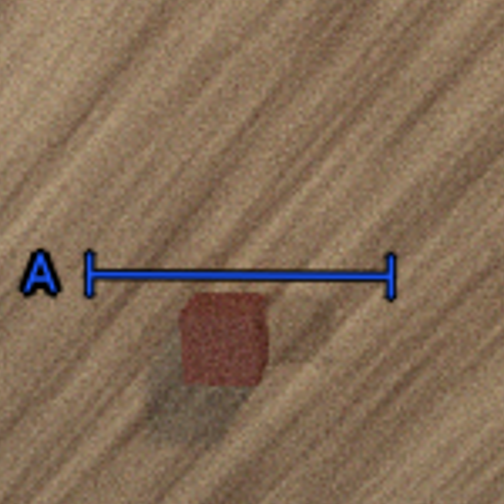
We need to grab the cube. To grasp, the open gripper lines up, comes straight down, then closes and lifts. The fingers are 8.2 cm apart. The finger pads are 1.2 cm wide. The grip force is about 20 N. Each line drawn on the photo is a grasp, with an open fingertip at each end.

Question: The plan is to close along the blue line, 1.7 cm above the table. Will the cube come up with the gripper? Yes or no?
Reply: No
